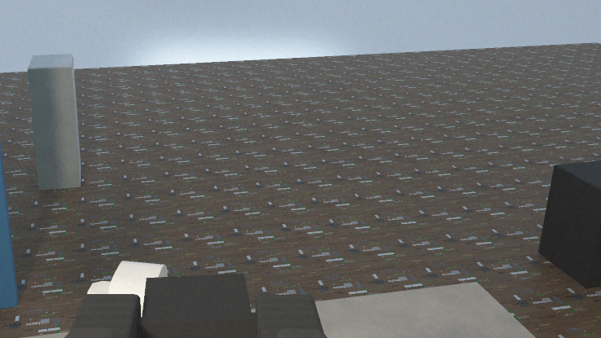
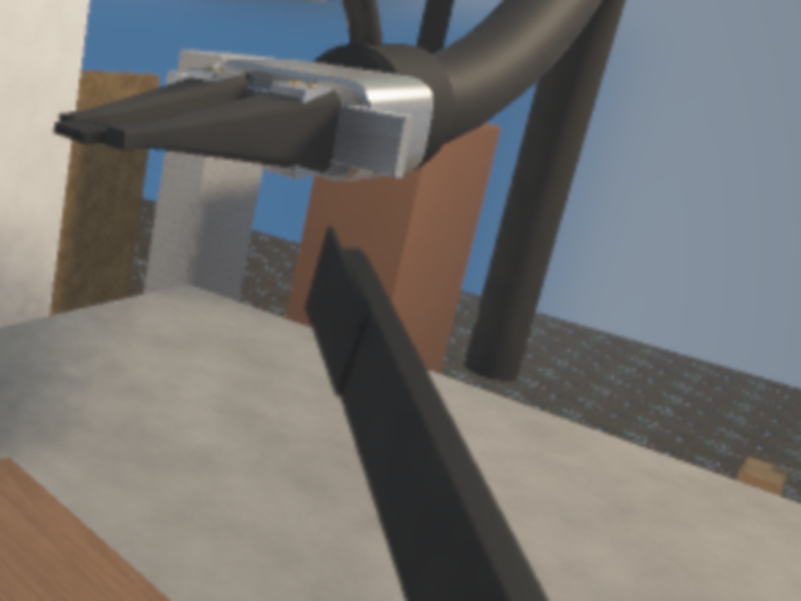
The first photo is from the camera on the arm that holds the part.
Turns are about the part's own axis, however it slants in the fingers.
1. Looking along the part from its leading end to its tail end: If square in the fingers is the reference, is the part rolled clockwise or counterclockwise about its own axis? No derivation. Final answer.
clockwise
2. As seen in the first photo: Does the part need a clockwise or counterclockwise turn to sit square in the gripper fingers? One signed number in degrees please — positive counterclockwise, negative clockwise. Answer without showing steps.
-2
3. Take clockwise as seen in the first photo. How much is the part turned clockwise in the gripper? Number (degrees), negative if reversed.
-2
